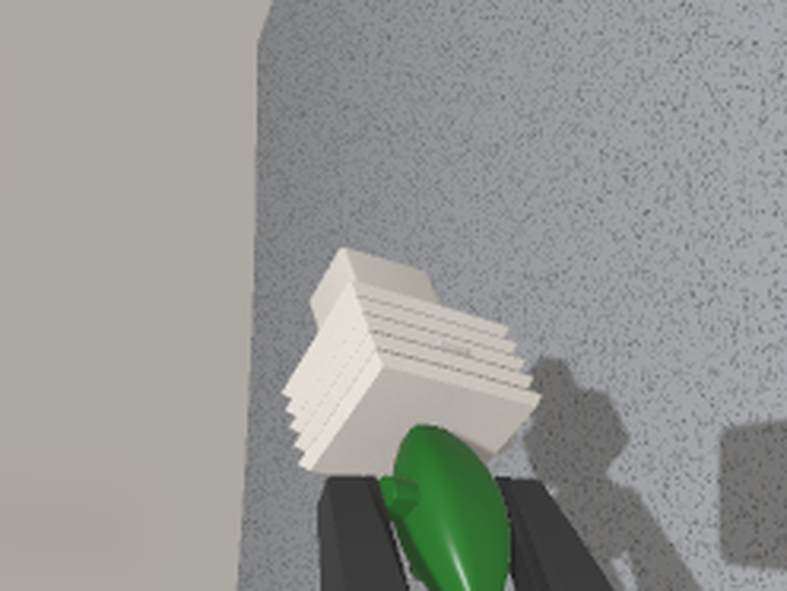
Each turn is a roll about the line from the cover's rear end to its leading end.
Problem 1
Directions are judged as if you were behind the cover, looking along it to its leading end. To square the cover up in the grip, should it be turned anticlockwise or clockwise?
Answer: Anticlockwise
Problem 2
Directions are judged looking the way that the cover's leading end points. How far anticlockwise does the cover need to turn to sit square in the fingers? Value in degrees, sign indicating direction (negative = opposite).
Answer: 13
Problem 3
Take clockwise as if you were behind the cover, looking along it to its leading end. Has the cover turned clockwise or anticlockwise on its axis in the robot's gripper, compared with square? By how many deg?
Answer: Clockwise, 13 degrees
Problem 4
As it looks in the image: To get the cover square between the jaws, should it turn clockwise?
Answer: No
